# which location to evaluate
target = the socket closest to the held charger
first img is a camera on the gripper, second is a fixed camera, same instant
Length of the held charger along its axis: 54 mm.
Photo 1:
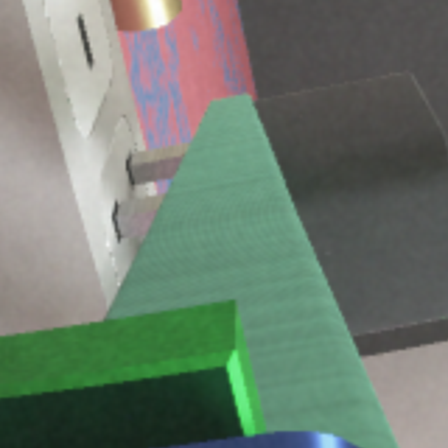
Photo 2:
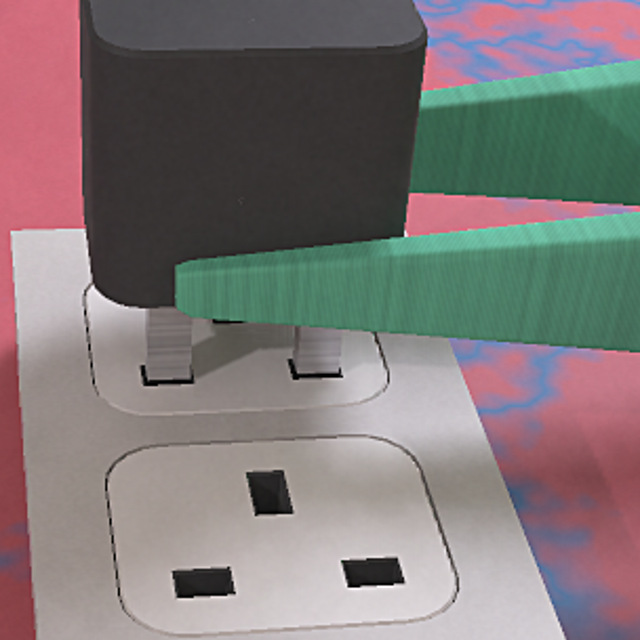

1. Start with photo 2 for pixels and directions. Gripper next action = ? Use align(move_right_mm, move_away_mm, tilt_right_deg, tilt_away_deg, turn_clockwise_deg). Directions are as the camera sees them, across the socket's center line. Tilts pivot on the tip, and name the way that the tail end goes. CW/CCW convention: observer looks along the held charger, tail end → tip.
align(-0.1, 0.1, 0, 0, 0)
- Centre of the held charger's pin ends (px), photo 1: (137, 241)
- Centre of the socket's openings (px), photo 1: (137, 241)
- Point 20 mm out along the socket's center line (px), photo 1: (247, 222)
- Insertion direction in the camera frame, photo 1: [-0.98, 0.18, 0.07]
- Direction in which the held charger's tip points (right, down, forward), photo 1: [-0.98, 0.19, 0.07]
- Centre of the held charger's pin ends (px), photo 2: (233, 334)
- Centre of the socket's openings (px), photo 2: (233, 334)
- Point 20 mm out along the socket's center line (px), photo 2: (238, 220)
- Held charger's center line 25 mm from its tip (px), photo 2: (240, 189)
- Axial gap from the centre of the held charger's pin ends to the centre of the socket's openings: 0.0 cm
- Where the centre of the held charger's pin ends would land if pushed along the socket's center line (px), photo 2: (233, 334)
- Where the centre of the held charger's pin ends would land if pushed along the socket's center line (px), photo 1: (137, 241)

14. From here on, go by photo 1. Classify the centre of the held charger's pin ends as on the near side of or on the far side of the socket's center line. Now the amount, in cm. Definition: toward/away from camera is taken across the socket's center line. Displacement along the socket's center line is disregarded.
0.0 cm

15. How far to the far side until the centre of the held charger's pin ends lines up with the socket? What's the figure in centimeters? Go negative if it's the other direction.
0.0

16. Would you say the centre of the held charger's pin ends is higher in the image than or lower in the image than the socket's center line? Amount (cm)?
0.0 cm
